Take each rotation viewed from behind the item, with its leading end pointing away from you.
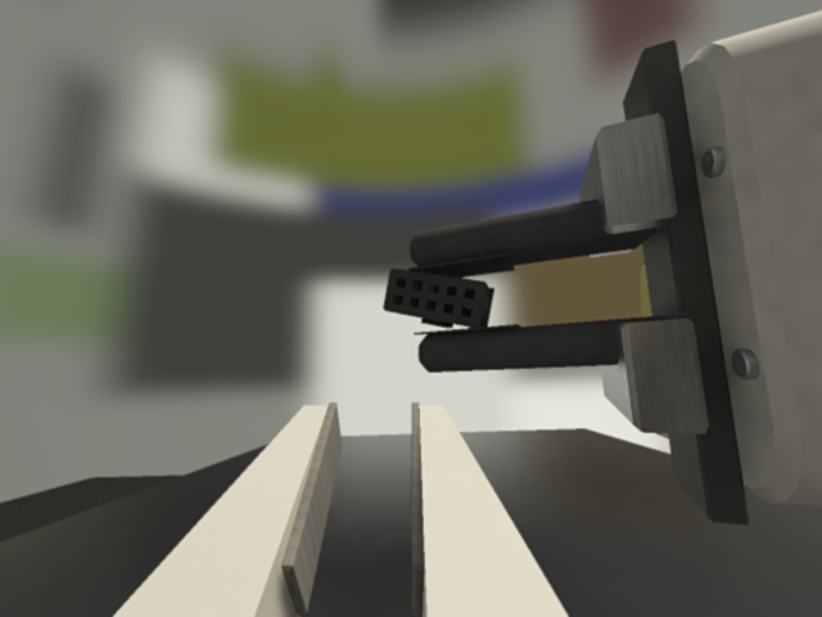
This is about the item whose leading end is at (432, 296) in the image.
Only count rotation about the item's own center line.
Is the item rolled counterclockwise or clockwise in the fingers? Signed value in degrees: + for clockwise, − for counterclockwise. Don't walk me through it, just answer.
-16

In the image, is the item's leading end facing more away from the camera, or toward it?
Toward
